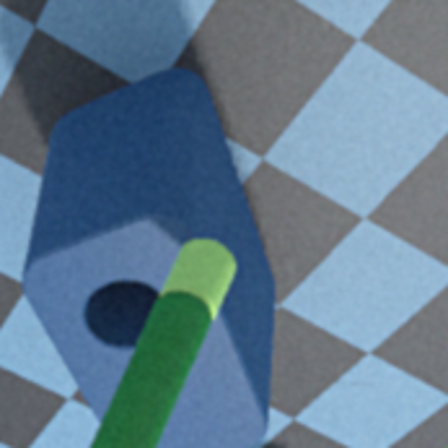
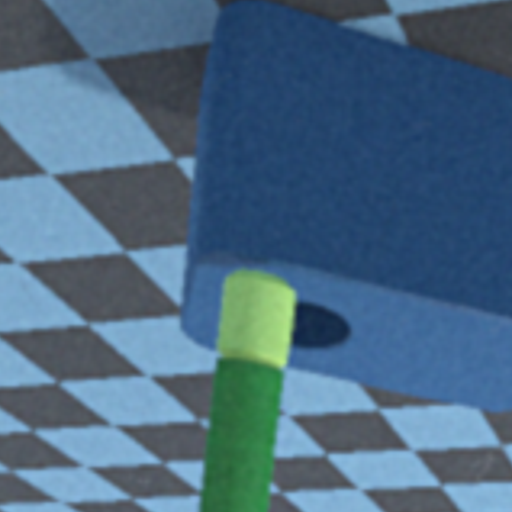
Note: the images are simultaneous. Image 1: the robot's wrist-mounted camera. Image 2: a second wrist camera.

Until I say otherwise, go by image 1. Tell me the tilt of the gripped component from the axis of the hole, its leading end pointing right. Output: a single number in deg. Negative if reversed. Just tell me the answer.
15

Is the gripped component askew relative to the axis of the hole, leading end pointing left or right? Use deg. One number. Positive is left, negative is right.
-15

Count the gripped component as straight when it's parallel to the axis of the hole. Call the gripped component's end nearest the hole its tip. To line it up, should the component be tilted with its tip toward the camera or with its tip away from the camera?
Tilt it 7° with its tip away from the camera.

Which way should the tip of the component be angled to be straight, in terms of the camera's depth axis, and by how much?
Away from the camera, 7°

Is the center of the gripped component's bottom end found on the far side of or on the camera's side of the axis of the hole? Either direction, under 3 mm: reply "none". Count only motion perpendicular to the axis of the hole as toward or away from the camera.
camera's side

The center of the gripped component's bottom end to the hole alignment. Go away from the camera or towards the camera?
away
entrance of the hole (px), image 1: (125,315)
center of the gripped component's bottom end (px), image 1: (209,257)
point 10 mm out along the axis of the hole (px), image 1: (118,365)
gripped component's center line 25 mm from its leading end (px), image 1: (141,405)
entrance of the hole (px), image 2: (301,326)
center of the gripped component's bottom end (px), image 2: (261,277)
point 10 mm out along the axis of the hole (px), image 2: (294,401)
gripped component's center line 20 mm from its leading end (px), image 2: (239,457)
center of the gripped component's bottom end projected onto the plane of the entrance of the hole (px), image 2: (263,251)
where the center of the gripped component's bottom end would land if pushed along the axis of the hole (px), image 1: (210,240)

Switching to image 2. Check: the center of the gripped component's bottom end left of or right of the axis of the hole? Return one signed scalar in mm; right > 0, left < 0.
-5
